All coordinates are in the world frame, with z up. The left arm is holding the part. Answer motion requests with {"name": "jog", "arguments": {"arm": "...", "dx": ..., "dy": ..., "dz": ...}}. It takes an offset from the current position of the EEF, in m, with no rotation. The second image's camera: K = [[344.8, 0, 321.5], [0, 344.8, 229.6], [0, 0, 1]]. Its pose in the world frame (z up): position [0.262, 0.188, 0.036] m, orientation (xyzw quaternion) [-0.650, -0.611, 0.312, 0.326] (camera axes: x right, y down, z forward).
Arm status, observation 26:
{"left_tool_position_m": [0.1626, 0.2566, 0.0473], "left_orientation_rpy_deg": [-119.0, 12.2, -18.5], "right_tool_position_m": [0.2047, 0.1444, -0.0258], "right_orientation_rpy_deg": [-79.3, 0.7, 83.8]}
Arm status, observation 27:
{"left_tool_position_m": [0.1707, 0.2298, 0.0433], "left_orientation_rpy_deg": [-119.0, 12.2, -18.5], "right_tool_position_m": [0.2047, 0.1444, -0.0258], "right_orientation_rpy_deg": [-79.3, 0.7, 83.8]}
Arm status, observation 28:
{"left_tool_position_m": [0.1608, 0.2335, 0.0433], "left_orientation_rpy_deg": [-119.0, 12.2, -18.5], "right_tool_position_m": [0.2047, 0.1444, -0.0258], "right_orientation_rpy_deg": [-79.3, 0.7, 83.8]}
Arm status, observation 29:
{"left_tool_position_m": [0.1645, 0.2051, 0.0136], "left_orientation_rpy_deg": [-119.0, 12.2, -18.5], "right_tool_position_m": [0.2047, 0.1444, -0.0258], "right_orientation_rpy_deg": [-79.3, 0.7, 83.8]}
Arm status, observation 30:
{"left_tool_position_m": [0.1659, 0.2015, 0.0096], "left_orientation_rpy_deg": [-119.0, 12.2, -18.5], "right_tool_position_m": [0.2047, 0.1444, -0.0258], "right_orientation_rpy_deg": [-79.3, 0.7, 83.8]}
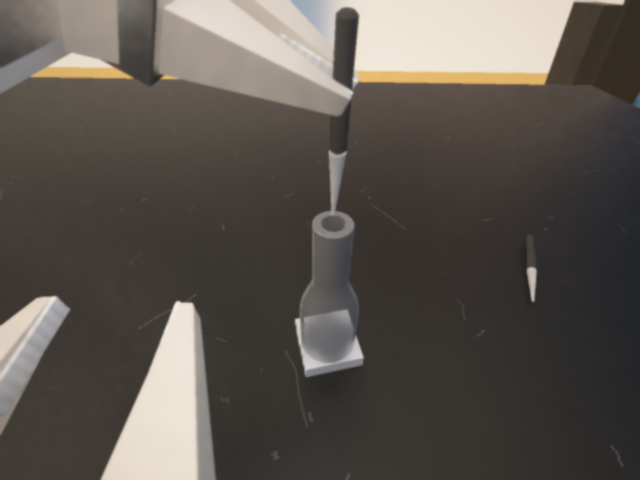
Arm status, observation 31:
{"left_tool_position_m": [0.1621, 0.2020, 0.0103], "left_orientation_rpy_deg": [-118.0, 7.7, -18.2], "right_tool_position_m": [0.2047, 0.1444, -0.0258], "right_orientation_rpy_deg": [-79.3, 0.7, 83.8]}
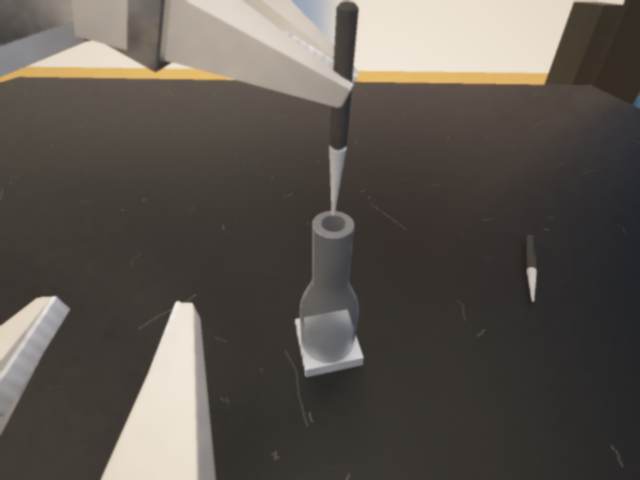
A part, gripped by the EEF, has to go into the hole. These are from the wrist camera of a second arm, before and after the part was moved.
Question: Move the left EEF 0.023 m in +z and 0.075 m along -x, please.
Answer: {"name": "jog", "arguments": {"arm": "left", "dx": -0.0750, "dy": 0.0000, "dz": 0.0230}}
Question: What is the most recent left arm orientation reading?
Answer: [-118.0, 7.7, -18.2]
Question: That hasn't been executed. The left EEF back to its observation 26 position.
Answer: {"name": "jog", "arguments": {"arm": "left", "dx": 0.0005, "dy": 0.0546, "dz": 0.0370}}
